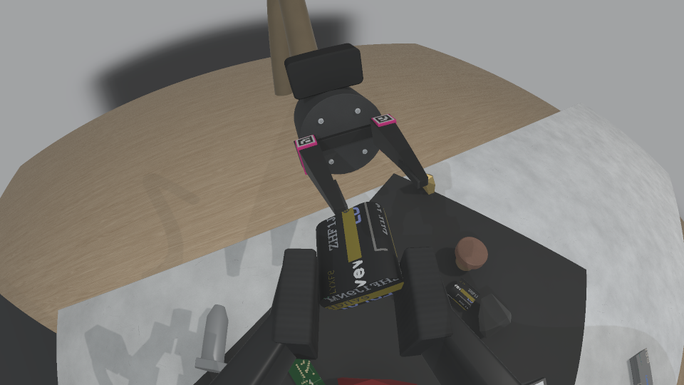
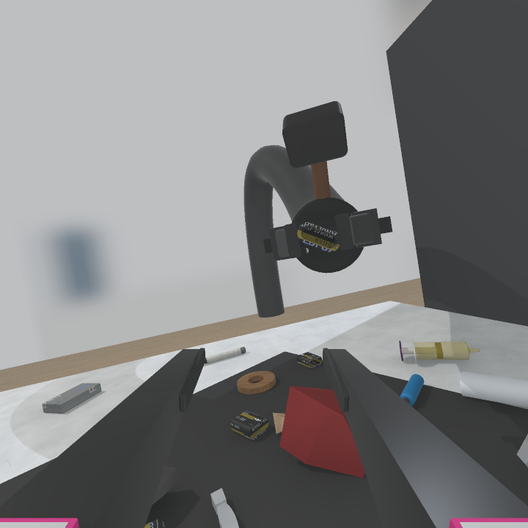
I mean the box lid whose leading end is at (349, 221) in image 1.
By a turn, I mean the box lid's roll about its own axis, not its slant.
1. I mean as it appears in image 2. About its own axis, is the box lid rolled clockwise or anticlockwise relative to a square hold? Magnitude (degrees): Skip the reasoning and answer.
Clockwise, 31 degrees
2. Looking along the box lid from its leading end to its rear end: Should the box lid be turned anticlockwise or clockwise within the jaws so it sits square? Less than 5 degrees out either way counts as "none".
Anticlockwise
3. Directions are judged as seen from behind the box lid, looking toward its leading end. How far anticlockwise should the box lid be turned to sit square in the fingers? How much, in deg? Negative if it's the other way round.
-31
